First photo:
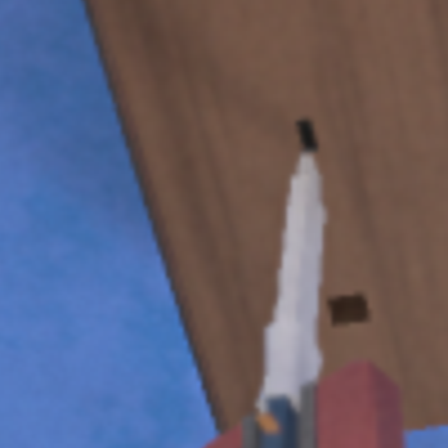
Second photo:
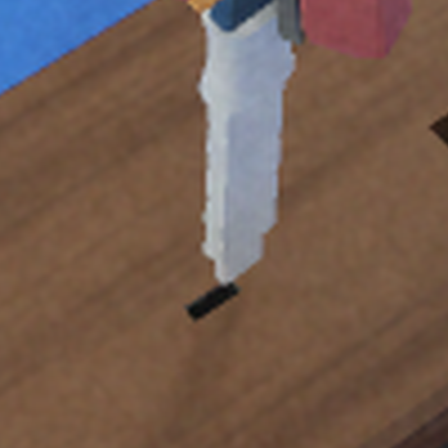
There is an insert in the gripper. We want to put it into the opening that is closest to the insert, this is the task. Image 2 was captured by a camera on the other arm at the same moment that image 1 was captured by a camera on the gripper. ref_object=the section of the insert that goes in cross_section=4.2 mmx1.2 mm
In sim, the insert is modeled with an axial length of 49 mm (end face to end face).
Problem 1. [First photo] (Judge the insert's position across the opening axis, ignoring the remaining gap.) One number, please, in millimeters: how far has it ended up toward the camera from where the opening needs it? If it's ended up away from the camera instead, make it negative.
-3 mm
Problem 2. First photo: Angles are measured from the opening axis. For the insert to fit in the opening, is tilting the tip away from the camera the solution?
Yes
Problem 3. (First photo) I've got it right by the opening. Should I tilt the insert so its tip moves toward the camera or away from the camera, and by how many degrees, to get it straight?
Tip away from the camera, 5°
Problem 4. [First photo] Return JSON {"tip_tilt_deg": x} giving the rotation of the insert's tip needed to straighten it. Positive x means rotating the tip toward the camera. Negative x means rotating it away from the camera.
{"tip_tilt_deg": -5}
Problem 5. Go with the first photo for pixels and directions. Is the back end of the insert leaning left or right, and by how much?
Left, 5°
